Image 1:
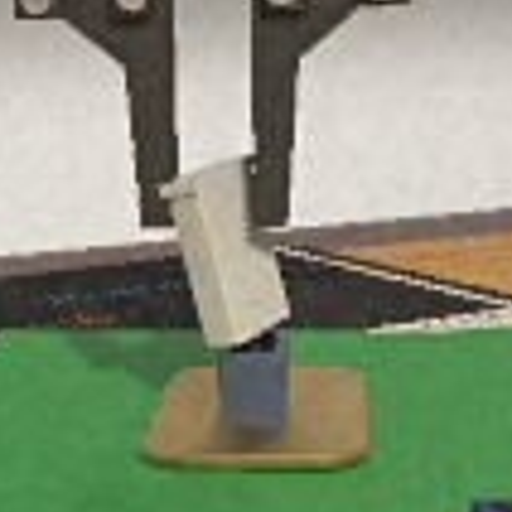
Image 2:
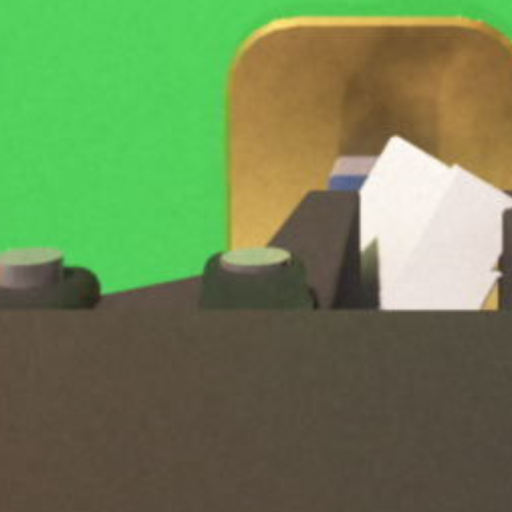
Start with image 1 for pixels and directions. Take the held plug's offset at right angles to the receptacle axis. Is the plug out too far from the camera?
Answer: No
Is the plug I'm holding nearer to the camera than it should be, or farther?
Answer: It's nearer than it should be.
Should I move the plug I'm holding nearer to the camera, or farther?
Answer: I should move it farther.
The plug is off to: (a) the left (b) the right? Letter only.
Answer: a
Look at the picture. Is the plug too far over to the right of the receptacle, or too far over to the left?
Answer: left
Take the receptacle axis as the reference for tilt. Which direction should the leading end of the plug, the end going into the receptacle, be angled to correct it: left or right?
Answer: left
